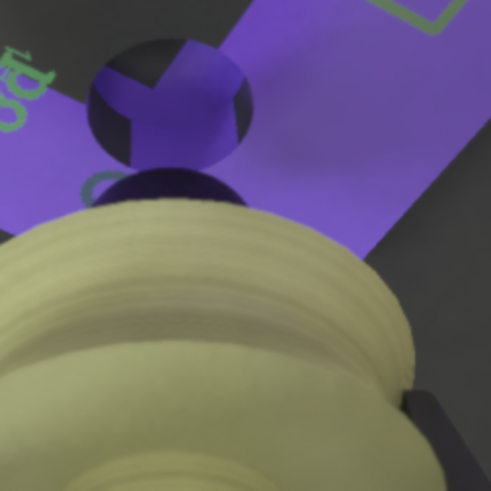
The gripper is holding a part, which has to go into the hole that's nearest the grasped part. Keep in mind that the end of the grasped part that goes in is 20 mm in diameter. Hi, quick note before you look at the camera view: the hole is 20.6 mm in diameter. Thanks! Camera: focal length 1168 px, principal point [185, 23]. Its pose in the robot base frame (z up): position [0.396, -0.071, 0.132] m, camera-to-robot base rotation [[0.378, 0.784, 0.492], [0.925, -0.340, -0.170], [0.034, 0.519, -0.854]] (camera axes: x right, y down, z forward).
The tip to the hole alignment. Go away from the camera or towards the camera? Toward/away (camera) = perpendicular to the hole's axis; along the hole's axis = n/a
towards

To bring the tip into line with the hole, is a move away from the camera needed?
no

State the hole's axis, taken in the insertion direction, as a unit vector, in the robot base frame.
[0.00, 0.00, -1.00]

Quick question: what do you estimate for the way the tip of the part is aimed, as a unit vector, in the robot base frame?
[-0.03, 0.03, -1.00]

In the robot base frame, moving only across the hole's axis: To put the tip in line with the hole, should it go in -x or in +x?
-x

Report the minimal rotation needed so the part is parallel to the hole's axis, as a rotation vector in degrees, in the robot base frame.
[-2, -2, 0]

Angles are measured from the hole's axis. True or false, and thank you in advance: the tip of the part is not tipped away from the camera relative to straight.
True

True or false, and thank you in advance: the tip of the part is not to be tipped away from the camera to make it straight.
False

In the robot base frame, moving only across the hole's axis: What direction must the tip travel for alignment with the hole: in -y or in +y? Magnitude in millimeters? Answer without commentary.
+y, 3.0 mm

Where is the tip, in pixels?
[169, 229]

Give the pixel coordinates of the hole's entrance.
[170, 109]

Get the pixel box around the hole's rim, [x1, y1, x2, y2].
[86, 39, 253, 175]

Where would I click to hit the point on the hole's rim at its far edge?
[172, 175]

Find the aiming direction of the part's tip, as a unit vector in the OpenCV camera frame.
[-0.02, -0.55, 0.83]

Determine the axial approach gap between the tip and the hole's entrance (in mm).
14.2 mm

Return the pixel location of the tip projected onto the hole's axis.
[173, 183]

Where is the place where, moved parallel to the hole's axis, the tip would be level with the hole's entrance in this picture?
[166, 154]
